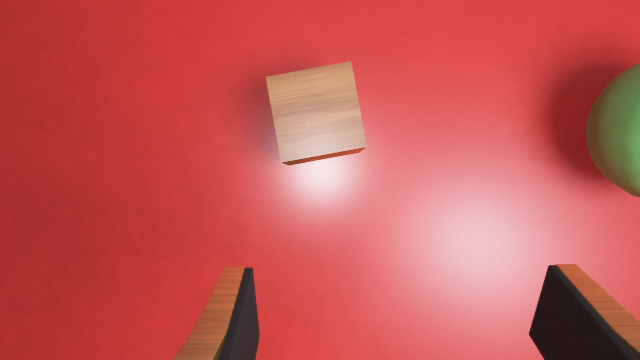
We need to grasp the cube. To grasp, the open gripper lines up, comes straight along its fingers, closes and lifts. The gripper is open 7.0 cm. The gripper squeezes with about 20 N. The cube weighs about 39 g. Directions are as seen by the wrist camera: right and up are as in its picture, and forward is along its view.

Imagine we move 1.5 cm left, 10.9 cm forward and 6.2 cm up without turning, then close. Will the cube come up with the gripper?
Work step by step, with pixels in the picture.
Open fingertips: (261, 121) and (394, 120)
Their height above the table: 1.5 cm
Way in: clear.
The fingers overlap it by 3.2 cm from their tips.
Width at the pads: 4.3 cm
Once gripped, the pads press on it head-on.
Weight: about 39 g
Center of mass: (316, 118)
The pads can hold that.
Answer: Yes.
